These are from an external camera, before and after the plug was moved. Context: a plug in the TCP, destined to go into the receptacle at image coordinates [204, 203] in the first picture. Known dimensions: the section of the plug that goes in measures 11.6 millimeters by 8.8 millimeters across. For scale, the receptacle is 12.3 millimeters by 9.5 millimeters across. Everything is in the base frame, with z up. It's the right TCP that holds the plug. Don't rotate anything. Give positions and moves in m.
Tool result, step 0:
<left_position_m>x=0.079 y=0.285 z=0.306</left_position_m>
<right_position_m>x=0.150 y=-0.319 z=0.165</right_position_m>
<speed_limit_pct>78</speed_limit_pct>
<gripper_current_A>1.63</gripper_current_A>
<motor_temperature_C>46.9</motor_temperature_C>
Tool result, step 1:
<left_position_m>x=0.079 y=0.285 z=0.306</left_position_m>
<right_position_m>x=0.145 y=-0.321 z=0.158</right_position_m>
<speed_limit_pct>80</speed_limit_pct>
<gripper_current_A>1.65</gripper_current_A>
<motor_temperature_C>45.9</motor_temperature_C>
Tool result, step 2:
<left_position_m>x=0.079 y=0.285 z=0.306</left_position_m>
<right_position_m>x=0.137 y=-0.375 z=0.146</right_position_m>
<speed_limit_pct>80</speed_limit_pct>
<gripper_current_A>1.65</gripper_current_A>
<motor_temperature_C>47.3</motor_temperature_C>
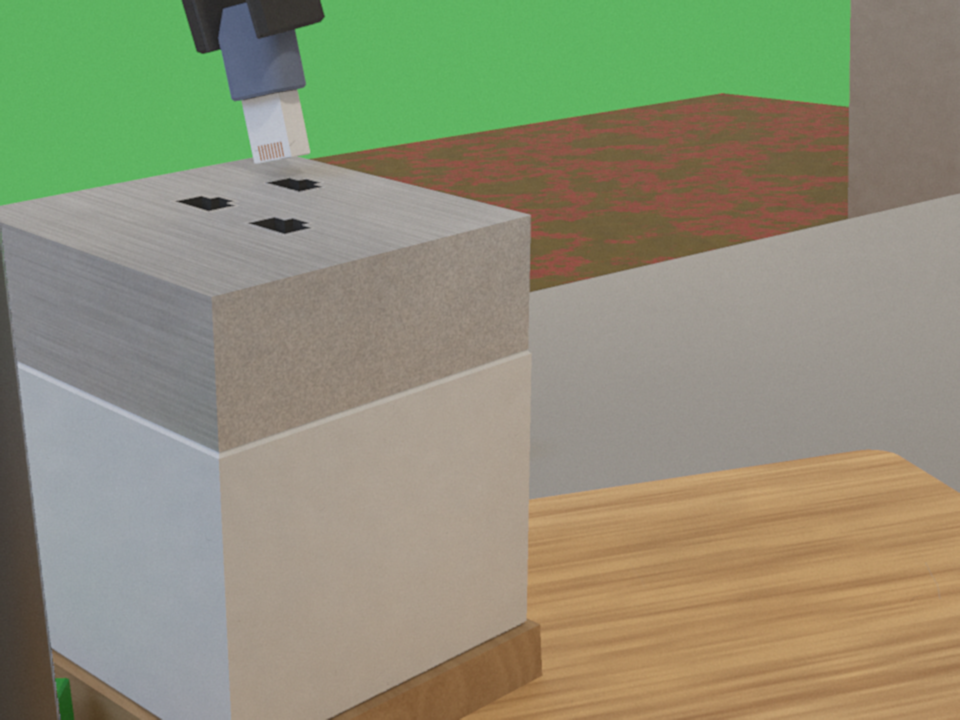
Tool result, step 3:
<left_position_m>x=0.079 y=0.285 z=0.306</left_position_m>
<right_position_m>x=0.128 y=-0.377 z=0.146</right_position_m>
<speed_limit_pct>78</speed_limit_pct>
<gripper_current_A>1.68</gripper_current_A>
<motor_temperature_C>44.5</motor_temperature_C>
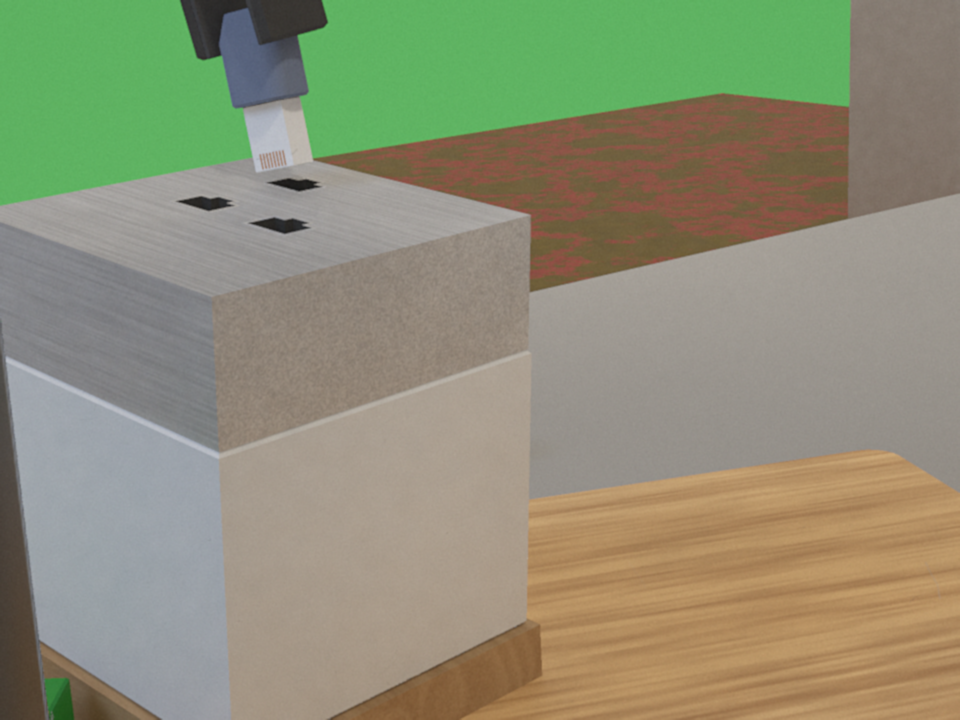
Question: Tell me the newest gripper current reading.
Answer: 1.68 A
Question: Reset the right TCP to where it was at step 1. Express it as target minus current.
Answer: x=0.017 y=0.056 z=0.012
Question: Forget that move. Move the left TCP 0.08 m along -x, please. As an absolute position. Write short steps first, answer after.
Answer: Now at x=0.079 y=0.285 z=0.306
Move by x=-0.080 y=0.000 z=0.000
x: 0.079 - 0.080 = -0.001
y: 0.285 + 0.000 = 0.285
z: 0.306 + 0.000 = 0.306
Final answer: x=-0.001 y=0.285 z=0.306
